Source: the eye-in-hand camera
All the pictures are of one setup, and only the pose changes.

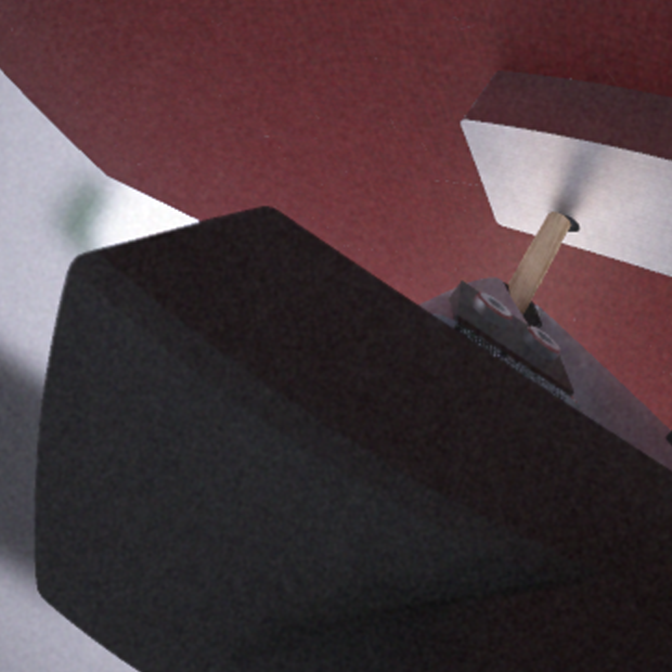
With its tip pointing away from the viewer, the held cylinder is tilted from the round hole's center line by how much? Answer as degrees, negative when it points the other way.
0.8
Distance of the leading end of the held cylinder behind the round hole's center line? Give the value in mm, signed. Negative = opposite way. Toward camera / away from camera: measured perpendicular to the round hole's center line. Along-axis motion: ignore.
-1
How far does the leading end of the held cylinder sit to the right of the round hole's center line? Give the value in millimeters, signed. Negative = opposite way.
-4
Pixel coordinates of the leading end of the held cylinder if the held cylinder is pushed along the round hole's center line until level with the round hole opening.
[559, 218]

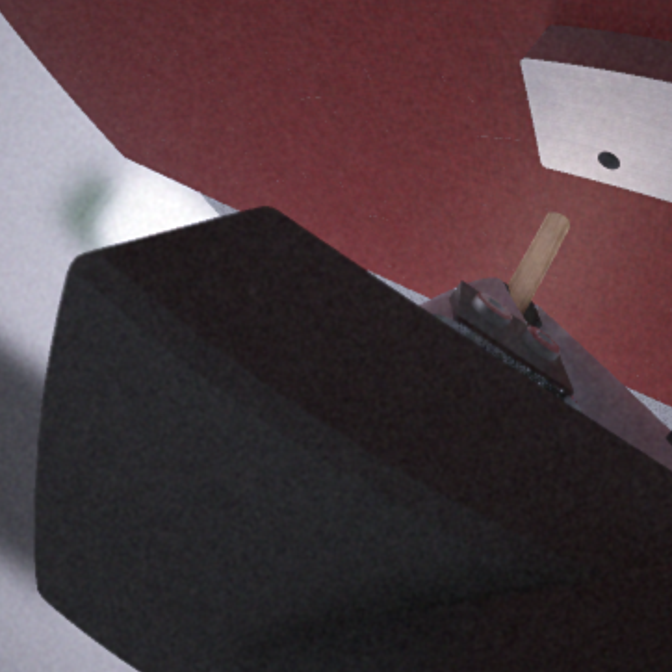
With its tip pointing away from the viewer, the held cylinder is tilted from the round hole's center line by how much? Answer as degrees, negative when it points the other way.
0.0
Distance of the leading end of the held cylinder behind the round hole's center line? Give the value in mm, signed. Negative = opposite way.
-2
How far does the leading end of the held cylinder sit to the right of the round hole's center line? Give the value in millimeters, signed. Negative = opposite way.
-7
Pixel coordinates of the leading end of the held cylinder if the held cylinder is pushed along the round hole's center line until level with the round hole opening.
[595, 150]

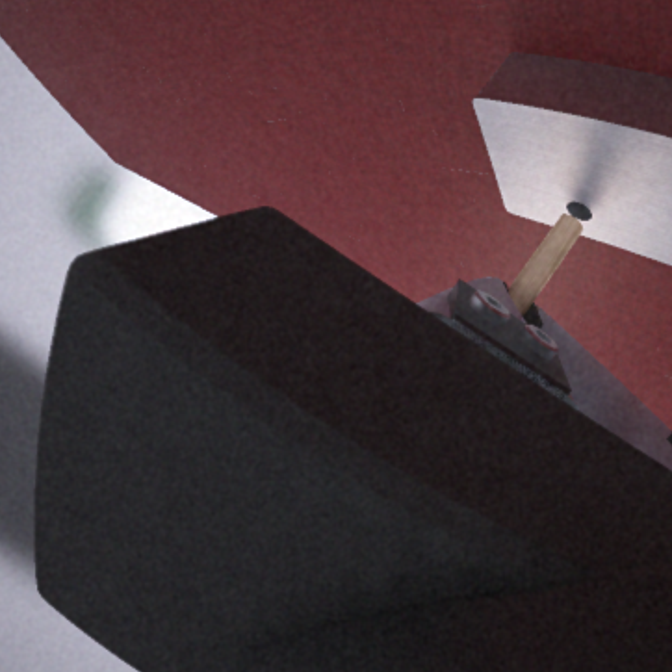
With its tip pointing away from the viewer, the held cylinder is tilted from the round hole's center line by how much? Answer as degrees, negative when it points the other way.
-7.5
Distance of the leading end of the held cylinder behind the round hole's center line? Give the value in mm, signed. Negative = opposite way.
1
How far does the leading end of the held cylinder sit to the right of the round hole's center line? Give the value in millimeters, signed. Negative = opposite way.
0
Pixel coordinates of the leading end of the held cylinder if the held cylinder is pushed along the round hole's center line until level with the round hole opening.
[577, 212]

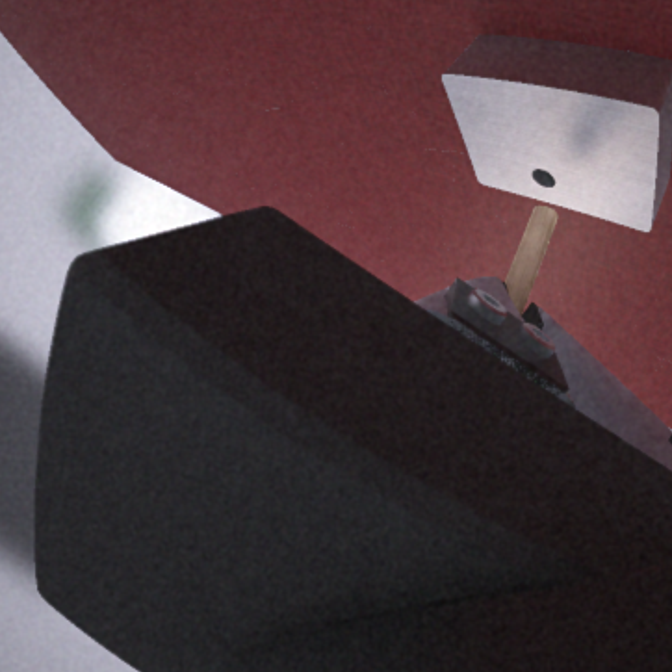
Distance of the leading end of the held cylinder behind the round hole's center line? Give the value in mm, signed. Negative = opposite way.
-1
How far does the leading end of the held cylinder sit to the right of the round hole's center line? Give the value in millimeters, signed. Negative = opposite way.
8
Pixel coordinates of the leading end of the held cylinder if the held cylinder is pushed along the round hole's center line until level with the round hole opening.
[560, 186]

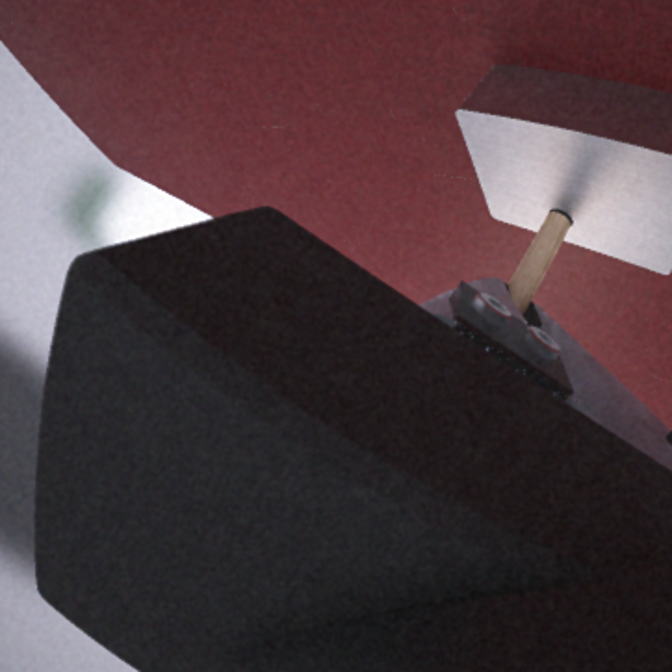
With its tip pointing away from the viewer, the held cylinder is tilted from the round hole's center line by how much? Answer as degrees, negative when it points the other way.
0.3
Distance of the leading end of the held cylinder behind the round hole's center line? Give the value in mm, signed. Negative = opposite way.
0
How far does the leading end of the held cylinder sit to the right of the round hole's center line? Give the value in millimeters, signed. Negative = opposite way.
0
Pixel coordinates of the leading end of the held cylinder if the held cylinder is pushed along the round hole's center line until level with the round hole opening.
[560, 217]
